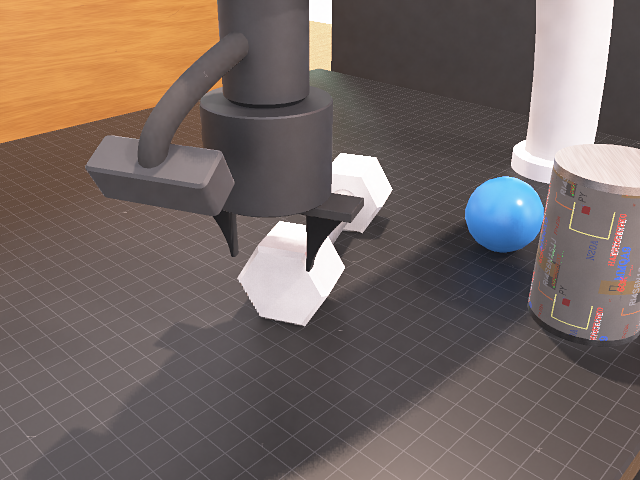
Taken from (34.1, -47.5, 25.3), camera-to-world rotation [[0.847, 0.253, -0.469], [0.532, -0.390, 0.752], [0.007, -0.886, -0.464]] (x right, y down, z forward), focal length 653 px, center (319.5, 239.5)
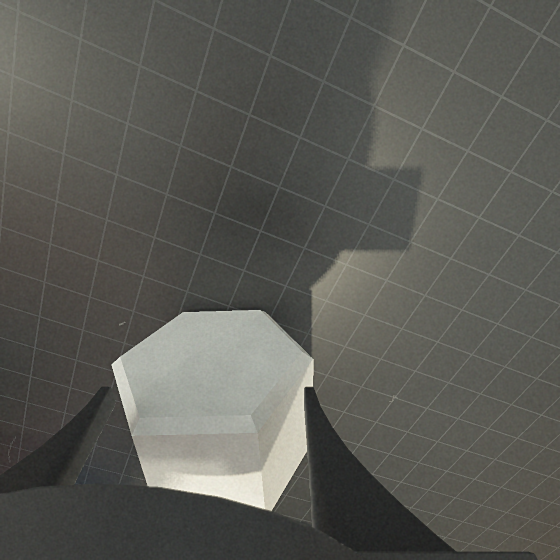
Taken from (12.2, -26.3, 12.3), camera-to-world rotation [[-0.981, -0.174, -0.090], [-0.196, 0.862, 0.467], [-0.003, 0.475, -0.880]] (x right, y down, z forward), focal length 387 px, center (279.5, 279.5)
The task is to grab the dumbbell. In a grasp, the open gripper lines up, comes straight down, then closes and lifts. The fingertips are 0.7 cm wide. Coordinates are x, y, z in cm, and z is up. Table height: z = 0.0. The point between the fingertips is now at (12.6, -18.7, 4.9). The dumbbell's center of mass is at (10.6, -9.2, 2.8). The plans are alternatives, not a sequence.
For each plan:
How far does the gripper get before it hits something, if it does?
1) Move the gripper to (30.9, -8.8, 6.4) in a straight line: About 1.0 cm
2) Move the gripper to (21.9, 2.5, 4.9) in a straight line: About 1.5 cm
